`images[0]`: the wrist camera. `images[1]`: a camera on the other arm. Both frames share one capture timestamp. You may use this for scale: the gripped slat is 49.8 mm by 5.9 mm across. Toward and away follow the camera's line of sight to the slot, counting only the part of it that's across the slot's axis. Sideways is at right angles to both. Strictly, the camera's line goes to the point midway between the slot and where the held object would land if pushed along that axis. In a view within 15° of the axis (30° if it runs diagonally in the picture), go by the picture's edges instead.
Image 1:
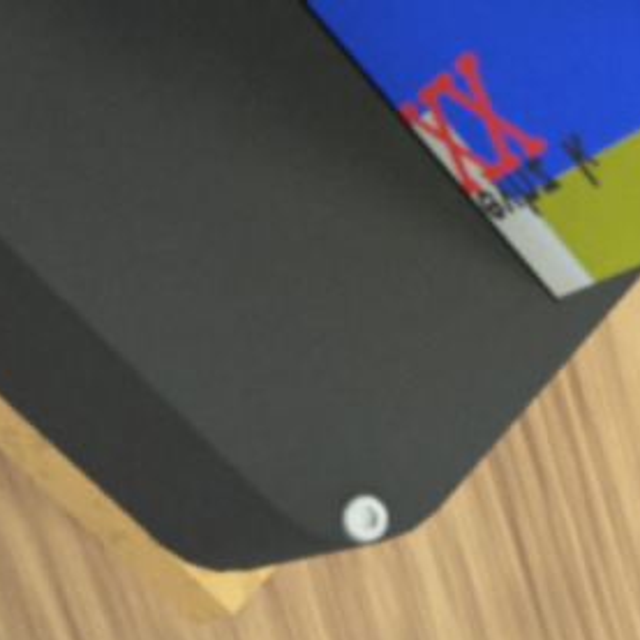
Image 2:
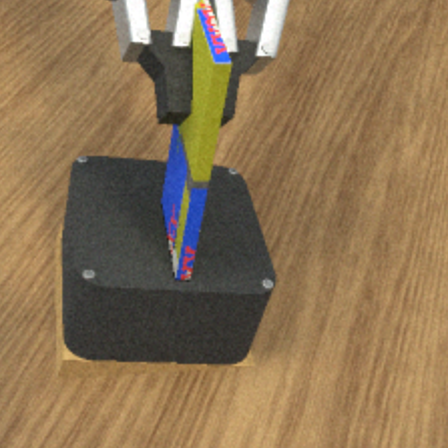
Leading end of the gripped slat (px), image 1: [422, 101]
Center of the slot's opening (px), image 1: [420, 102]
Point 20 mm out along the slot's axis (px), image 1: [508, 28]
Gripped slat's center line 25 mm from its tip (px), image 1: [525, 17]
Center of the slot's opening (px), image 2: [174, 239]
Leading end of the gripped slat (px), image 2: [175, 238]
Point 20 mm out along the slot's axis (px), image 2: [184, 203]
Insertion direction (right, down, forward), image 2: [-0.17, 0.77, 0.62]
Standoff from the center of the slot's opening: 0.5 mm
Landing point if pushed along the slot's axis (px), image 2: [174, 239]
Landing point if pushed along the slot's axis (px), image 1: [421, 102]
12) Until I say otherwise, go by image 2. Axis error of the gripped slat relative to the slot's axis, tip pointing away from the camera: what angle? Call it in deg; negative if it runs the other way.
1
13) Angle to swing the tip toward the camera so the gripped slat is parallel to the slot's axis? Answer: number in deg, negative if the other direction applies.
1
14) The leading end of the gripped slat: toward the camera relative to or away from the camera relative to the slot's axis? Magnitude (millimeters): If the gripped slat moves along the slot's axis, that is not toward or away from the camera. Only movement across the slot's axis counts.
0.0 mm
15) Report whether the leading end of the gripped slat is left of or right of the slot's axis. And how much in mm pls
0.0 mm
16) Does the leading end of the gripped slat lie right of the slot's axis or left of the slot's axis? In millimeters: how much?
0.0 mm
